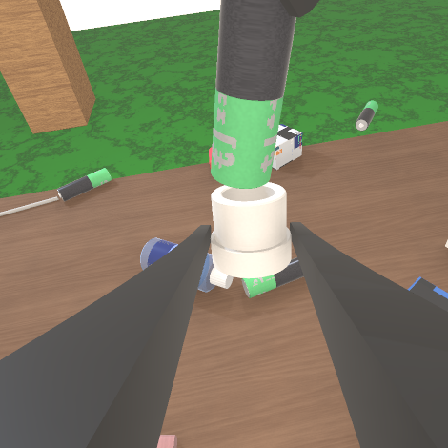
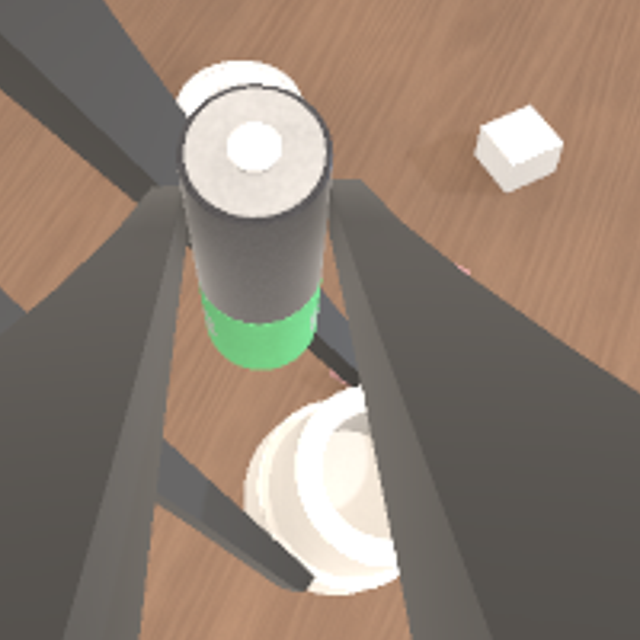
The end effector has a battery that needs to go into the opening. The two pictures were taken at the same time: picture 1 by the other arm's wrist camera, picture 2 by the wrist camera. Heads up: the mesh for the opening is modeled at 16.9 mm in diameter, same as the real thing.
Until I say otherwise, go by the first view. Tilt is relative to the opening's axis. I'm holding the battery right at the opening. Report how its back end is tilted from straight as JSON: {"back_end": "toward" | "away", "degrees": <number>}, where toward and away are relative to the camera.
{"back_end": "toward", "degrees": 12}

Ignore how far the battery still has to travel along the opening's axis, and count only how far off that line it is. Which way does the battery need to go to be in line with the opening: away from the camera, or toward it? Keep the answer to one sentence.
It needs to go away from the camera.

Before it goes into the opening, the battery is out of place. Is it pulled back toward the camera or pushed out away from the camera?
Pulled back

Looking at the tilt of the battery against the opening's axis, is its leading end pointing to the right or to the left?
Left

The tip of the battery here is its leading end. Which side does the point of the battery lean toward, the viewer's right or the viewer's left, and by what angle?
The viewer's left, 9°
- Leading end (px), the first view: (240, 174)
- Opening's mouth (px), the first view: (248, 191)
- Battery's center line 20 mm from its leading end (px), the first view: (249, 89)
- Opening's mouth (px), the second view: (382, 472)
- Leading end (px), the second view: (261, 316)
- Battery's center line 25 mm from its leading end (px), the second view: (258, 247)
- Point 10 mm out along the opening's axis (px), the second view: (408, 458)
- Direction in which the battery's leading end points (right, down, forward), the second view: [0.05, 0.44, 0.90]
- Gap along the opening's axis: 13.0 mm
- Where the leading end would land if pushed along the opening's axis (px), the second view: (238, 344)
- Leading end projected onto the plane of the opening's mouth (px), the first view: (243, 224)

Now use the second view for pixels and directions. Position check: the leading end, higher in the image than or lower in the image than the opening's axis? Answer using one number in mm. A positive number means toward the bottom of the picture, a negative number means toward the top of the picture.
-16.5
